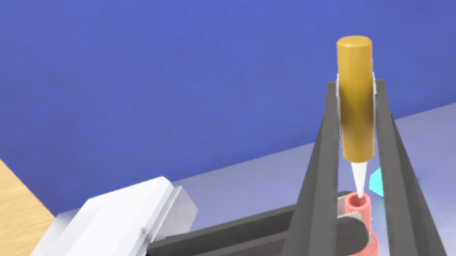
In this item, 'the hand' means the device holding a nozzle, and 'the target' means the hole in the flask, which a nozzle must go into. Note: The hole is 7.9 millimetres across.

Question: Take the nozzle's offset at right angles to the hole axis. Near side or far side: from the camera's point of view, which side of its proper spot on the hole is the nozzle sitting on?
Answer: Far side

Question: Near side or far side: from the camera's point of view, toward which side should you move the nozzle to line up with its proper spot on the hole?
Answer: Near side

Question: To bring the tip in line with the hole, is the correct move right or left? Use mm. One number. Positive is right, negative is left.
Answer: -1

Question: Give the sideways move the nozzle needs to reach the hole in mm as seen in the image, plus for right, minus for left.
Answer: -1 mm

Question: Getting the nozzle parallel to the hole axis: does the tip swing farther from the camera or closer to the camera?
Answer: farther

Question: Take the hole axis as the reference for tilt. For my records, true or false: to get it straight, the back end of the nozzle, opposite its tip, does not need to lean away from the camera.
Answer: True
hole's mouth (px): (357, 200)
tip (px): (360, 196)
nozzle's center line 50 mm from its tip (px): (356, 90)
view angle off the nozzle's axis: 54°

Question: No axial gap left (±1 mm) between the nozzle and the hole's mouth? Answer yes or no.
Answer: yes
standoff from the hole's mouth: 0 mm
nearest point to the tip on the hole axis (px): (357, 200)
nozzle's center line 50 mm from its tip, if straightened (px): (356, 96)
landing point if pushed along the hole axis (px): (360, 197)
